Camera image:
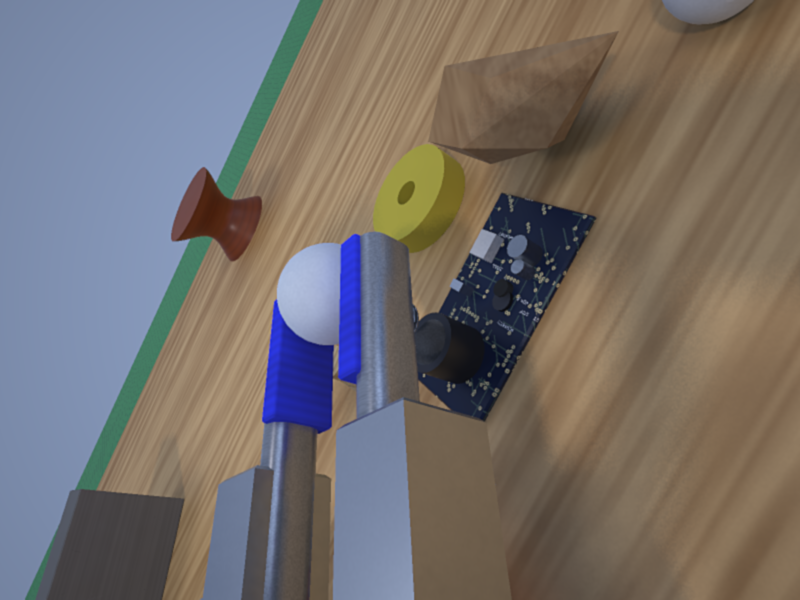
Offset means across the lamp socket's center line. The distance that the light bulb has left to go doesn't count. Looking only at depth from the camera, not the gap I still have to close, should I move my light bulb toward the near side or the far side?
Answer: Toward the near side.

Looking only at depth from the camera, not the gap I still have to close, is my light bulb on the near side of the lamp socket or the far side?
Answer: It's on the far side.

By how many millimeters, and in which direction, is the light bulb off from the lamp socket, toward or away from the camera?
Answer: 1.8 mm away from the camera

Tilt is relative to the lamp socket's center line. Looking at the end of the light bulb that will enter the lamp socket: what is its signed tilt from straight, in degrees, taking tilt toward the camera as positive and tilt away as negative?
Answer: -13°

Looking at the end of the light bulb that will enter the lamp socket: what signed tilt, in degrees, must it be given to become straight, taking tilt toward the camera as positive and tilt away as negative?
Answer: 13°

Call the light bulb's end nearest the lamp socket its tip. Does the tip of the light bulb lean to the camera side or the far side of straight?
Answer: It leans to the far side, by 13°.

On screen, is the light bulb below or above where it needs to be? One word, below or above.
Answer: above
